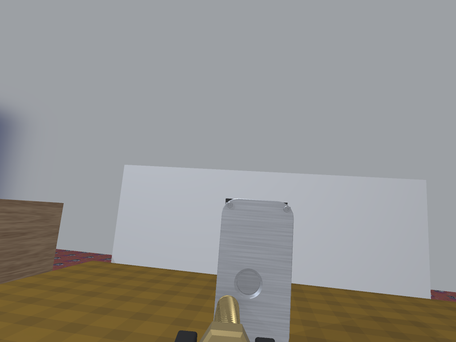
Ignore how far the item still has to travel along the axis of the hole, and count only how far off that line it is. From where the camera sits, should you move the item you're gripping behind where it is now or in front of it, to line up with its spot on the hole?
In front
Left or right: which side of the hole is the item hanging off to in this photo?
left
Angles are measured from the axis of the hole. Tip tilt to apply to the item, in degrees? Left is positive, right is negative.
-3°
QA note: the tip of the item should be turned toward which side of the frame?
Right
